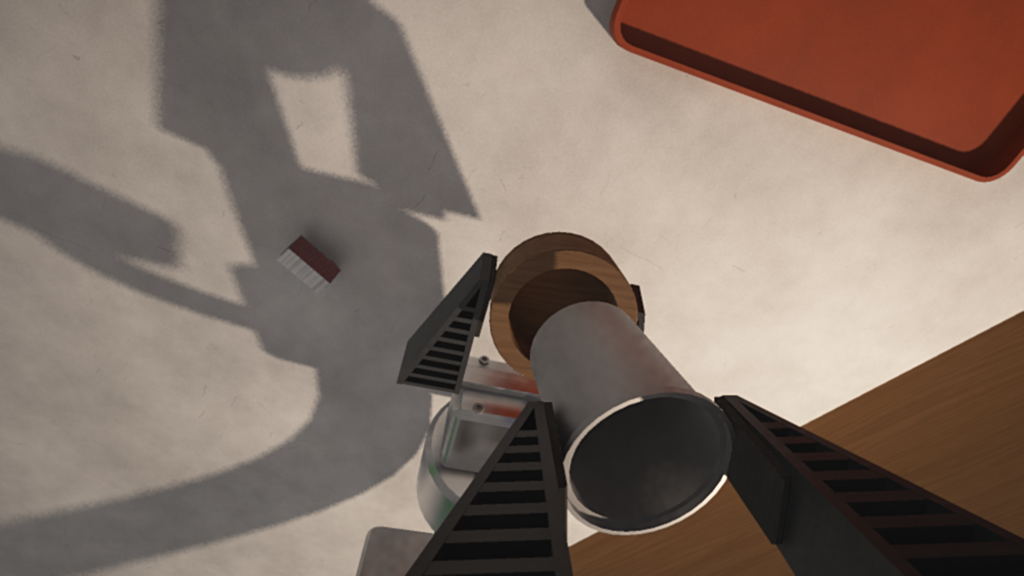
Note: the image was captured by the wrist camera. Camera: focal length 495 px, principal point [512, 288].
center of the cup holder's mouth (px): [563, 321]
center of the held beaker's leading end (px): [585, 351]
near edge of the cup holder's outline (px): [548, 271]
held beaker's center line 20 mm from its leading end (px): [607, 391]
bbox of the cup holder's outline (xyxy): [508, 268, 618, 369]
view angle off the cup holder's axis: 25°
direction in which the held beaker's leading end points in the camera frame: [-0.15, -0.41, 0.90]
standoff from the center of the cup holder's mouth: 1.77 cm
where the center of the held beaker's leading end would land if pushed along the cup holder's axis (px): [576, 326]
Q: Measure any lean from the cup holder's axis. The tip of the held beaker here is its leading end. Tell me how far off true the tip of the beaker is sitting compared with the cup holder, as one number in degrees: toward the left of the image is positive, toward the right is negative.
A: 6°
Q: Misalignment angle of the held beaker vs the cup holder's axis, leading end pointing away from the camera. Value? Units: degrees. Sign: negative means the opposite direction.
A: -6
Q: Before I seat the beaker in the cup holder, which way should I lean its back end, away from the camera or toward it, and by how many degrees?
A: Toward the camera, by 6 degrees.
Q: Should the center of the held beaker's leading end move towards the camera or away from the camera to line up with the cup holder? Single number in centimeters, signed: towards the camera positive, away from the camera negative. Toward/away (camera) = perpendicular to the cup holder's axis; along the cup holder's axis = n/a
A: 0.33
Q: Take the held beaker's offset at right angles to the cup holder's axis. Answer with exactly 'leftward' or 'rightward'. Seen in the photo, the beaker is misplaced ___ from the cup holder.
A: rightward
